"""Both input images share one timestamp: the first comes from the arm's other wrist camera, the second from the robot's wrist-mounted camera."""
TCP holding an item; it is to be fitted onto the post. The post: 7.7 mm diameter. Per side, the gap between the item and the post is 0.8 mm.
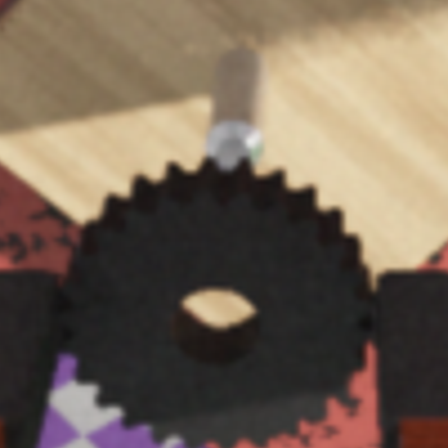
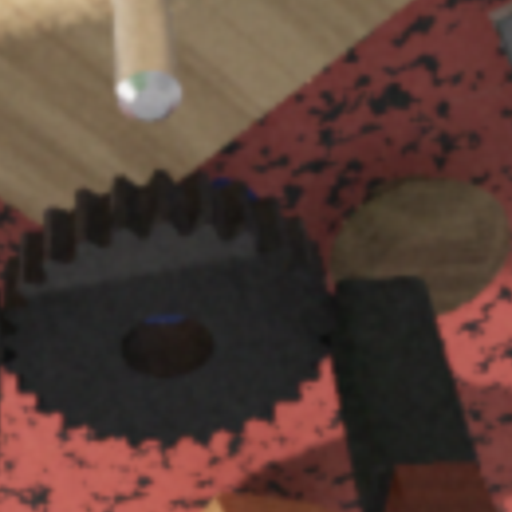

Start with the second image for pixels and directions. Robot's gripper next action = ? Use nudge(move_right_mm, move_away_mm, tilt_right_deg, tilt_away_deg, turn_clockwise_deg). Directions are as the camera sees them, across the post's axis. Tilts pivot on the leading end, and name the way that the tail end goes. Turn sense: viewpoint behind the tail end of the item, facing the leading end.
nudge(0.1, -0.1, 0, 0, 0)
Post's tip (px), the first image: (233, 153)
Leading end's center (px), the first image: (220, 288)
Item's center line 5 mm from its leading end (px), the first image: (217, 315)
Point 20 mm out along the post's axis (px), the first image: (225, 234)
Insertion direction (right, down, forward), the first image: [0.00, -0.43, 0.90]
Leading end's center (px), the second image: (163, 293)
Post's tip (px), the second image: (149, 104)
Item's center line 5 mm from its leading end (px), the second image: (165, 328)
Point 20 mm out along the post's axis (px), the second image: (158, 216)
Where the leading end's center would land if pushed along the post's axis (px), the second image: (149, 105)
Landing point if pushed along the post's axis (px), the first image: (234, 152)
